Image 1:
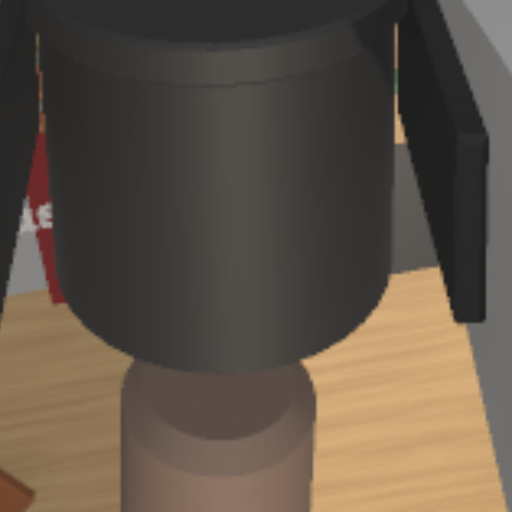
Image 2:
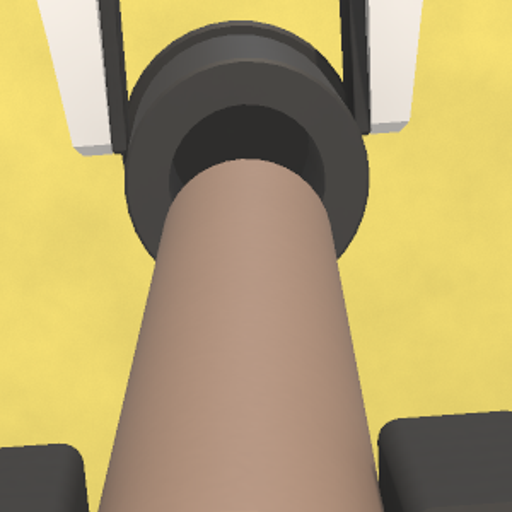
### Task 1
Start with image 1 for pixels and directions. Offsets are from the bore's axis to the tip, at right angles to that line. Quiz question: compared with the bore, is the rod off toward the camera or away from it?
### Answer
Away from it
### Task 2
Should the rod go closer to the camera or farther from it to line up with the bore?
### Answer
Closer
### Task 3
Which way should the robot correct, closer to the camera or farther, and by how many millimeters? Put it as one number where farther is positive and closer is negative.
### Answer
-3 mm
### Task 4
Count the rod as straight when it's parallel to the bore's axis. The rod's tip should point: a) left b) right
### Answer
a
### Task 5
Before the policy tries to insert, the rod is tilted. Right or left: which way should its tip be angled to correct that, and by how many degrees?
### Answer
Left, 2.6 degrees
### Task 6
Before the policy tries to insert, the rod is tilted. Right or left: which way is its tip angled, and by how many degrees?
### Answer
Right, 2.6 degrees
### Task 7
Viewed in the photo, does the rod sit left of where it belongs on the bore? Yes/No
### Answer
Yes
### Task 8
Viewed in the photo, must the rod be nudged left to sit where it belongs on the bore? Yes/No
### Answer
No
